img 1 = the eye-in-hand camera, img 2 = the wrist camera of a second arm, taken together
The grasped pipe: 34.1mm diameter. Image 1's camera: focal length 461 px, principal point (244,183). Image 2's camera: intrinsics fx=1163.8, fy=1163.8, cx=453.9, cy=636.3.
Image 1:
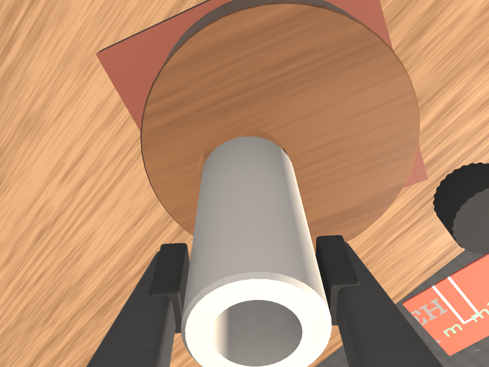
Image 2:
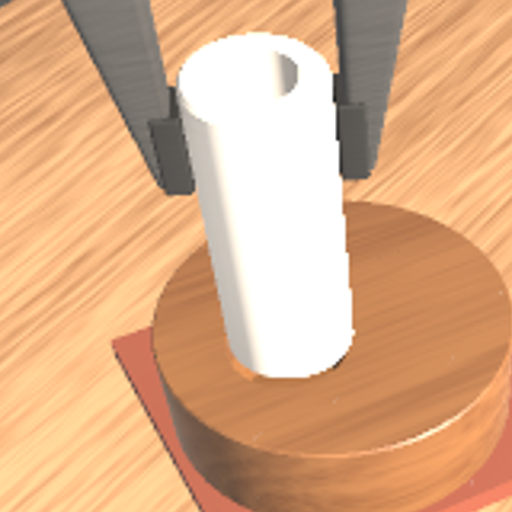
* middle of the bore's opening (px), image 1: (244,171)
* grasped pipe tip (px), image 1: (248,179)
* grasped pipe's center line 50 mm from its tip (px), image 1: (252,264)
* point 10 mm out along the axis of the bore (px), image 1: (244,183)
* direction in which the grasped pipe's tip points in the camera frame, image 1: [-0.02, -0.47, 0.88]
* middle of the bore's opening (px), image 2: (287,341)
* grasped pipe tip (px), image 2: (290,332)
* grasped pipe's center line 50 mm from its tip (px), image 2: (267,174)
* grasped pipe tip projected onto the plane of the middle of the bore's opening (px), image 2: (292,344)
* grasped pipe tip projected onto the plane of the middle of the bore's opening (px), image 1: (247,173)

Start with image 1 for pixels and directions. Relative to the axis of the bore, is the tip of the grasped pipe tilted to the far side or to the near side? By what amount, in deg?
0°

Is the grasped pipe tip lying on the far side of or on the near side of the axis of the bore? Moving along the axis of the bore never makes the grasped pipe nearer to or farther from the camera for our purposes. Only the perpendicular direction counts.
far side

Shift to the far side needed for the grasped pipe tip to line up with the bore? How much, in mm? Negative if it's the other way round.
-1
